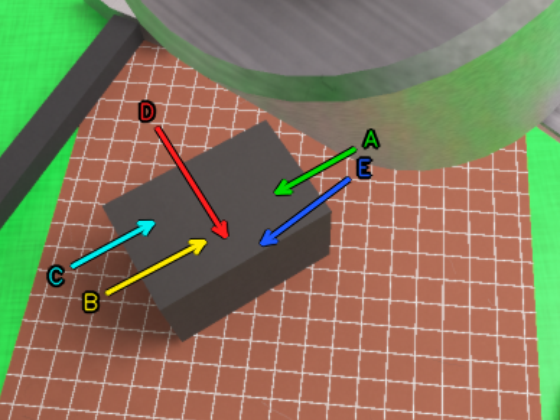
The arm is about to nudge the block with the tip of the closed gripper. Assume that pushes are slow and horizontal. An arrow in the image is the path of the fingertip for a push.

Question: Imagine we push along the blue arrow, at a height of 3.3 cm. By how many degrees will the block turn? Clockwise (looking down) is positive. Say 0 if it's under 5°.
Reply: 21
